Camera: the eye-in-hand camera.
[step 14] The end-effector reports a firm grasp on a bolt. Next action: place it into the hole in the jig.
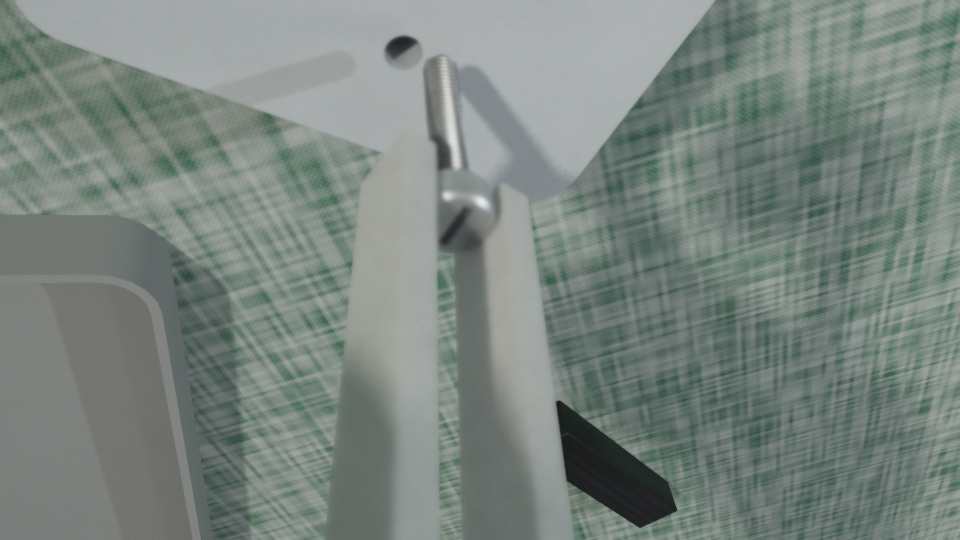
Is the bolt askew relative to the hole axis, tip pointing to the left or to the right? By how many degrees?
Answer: 4° right

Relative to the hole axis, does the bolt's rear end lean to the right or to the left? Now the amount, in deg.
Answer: 4° left

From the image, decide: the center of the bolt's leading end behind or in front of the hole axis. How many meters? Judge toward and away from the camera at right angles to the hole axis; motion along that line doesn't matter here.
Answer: 0.002 m in front

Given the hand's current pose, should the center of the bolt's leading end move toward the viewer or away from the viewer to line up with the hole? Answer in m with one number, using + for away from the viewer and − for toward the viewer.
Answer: 0.002

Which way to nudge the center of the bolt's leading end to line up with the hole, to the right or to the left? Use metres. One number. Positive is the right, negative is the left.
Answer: -0.005

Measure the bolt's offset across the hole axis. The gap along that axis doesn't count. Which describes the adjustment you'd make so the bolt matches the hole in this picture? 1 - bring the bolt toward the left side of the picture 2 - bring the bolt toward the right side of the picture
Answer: 1

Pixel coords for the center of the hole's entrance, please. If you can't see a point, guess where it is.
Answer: (403, 53)

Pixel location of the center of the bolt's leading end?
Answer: (440, 68)

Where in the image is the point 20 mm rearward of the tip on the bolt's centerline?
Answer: (448, 154)

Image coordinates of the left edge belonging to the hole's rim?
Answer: (384, 56)

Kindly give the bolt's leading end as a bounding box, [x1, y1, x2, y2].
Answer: [423, 53, 456, 82]

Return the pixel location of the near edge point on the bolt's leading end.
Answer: (437, 53)

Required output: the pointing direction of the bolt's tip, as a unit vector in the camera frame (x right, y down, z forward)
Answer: [-0.08, -0.71, 0.70]

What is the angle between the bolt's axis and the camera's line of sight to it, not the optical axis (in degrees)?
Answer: 32

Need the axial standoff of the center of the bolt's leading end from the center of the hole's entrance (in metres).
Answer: 0.009

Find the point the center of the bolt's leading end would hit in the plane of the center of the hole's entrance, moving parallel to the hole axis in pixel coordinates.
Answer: (433, 36)
